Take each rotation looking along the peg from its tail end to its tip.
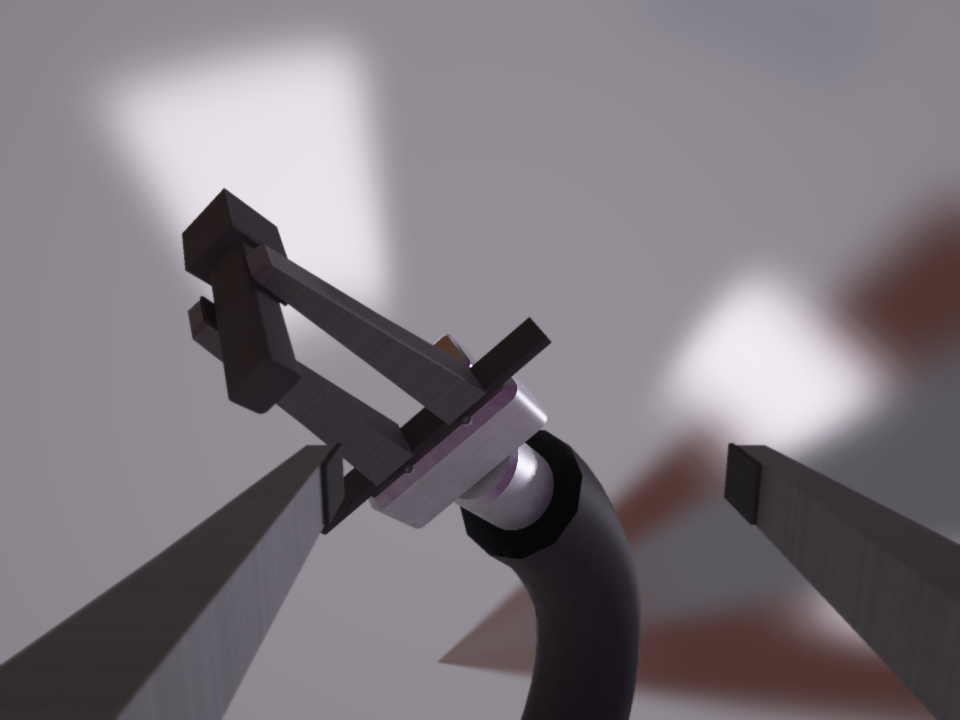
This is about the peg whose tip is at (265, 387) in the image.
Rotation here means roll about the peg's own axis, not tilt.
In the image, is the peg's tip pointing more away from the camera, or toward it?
Toward
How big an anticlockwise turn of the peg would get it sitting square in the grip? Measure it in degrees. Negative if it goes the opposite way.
4.2
